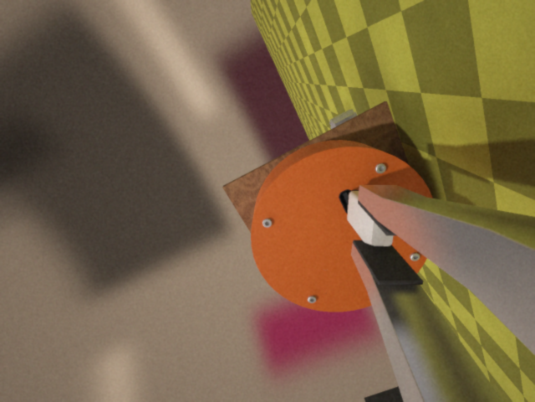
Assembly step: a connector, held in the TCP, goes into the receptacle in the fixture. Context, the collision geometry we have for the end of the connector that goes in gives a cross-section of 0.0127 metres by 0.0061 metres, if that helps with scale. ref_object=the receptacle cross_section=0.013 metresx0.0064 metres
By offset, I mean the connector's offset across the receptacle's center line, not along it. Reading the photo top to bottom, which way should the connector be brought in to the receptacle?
Toward the bottom

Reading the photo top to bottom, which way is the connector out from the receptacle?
Toward the top

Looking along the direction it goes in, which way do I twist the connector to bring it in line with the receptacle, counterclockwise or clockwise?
Twist it 27.8° counterclockwise.

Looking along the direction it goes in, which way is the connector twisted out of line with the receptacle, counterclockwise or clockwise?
It's twisted 27.8° clockwise out of line.

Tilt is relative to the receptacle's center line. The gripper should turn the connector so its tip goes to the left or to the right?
So the tip goes to the left.

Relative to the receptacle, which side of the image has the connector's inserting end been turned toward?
Right

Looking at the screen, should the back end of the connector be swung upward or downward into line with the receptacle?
downward

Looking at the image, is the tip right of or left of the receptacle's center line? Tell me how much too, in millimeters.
Right, 1.8 mm

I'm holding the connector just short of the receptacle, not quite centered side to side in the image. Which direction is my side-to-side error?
Rightward.
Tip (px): (353, 201)
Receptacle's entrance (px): (348, 202)
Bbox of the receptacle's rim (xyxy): [339, 190, 357, 213]
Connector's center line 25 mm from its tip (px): (370, 218)
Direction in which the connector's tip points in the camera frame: [0.04, -0.25, 0.97]
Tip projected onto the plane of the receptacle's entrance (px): (352, 200)
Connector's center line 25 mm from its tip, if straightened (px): (372, 223)
